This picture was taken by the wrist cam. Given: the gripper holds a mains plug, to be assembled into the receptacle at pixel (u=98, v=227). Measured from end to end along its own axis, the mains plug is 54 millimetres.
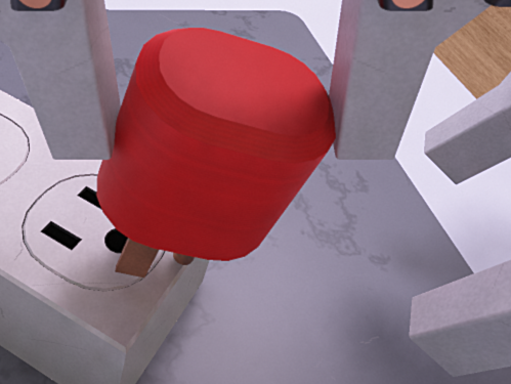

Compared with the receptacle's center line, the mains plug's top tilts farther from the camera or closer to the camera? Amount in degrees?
4° closer

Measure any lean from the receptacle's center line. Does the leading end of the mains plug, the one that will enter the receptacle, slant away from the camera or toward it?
away

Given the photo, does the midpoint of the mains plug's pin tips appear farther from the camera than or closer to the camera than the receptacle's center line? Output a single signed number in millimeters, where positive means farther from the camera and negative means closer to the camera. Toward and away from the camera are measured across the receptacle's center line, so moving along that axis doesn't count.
-5.6

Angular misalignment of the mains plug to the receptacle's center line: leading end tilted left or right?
Left

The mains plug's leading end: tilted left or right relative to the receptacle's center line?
Left

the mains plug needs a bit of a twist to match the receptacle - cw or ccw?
cw

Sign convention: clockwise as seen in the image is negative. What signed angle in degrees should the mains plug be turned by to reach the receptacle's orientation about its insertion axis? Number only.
-27
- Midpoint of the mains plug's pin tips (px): (156, 251)
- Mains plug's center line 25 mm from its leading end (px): (192, 183)
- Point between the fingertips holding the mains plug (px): (223, 132)
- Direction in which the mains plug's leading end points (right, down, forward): [-0.34, 0.67, 0.66]
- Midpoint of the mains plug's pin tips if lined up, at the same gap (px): (99, 221)
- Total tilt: 9°
